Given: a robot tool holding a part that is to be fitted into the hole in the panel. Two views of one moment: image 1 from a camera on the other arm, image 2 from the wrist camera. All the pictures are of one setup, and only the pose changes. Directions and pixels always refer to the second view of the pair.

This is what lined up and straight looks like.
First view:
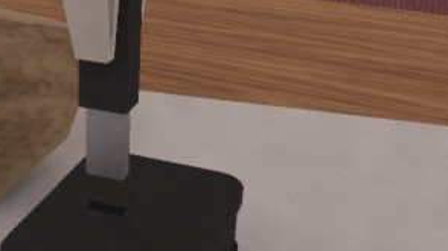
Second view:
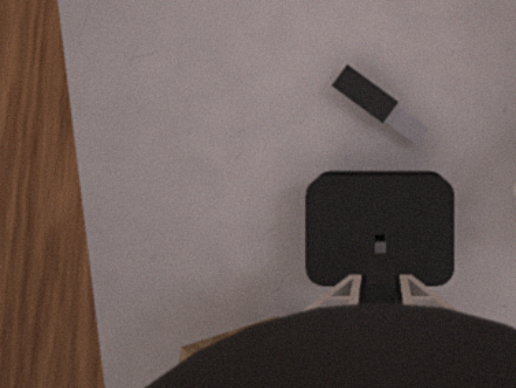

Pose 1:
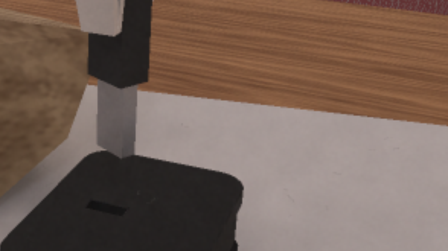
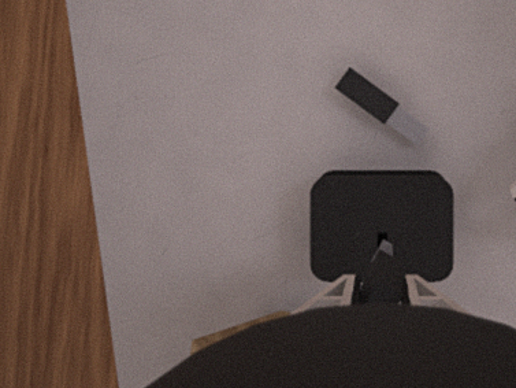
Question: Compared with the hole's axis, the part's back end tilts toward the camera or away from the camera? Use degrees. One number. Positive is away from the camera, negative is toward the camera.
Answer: 0
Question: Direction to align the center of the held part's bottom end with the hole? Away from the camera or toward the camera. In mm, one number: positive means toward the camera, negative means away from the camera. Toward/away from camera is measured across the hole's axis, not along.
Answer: -2
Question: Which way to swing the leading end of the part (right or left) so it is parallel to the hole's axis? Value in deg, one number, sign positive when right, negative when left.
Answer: -1
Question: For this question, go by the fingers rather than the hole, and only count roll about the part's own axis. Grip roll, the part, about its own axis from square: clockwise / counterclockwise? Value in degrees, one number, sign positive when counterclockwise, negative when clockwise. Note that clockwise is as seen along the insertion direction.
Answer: -29
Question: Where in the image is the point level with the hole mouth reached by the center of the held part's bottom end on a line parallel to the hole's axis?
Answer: (381, 239)
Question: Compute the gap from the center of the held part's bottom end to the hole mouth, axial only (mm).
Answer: 18 mm

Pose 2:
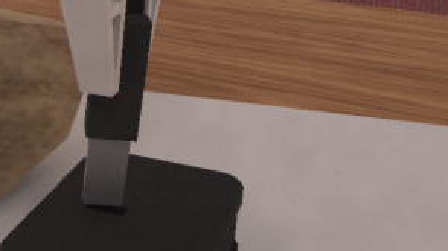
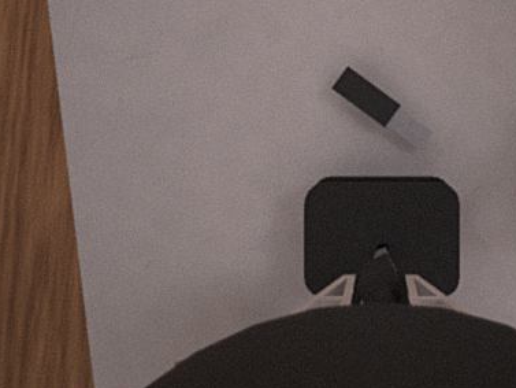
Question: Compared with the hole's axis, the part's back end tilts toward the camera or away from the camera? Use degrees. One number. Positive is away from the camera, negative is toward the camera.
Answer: -4
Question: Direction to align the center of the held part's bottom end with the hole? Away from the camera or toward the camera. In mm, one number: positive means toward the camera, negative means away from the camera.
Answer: 1
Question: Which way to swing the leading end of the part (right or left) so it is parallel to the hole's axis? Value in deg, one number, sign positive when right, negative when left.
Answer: -3
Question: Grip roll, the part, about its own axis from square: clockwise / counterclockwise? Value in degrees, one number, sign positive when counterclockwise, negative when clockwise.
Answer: 27
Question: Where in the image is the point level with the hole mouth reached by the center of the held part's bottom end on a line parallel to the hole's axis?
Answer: (385, 258)
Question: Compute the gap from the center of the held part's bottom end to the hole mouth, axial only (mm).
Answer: 3 mm

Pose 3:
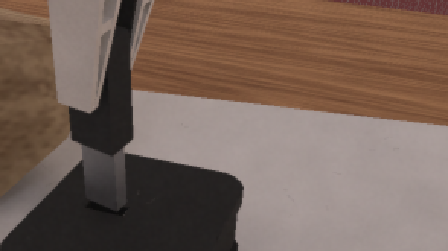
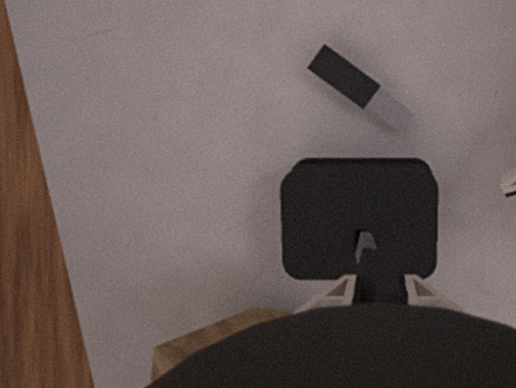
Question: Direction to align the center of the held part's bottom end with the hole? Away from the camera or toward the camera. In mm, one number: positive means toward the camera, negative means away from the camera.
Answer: -1
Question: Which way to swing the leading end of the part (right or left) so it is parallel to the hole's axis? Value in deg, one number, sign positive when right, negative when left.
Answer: 10
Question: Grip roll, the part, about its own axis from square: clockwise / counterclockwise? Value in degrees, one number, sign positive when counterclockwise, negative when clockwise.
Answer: -15
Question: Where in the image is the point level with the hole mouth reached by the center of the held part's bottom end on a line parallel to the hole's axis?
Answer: (363, 240)
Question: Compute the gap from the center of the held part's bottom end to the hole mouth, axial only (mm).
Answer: 3 mm

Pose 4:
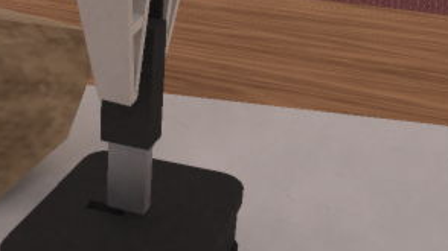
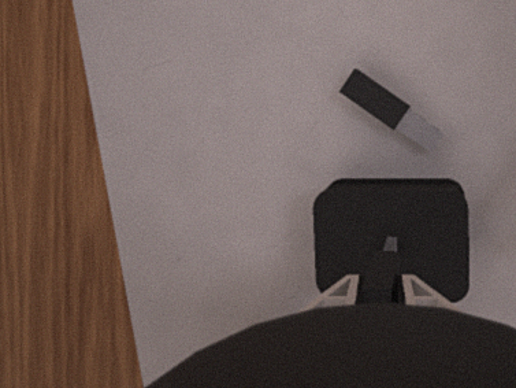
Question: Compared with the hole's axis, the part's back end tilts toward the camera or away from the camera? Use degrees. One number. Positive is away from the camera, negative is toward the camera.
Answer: 0
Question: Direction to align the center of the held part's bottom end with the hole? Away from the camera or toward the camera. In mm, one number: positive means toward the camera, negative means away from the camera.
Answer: -7
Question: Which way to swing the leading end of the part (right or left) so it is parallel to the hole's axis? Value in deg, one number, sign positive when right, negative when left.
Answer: 0
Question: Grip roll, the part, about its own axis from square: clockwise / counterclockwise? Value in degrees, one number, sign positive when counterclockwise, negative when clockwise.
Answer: 0
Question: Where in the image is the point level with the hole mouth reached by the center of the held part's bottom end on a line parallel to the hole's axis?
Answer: (393, 246)
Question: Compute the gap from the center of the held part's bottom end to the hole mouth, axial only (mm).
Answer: 2 mm
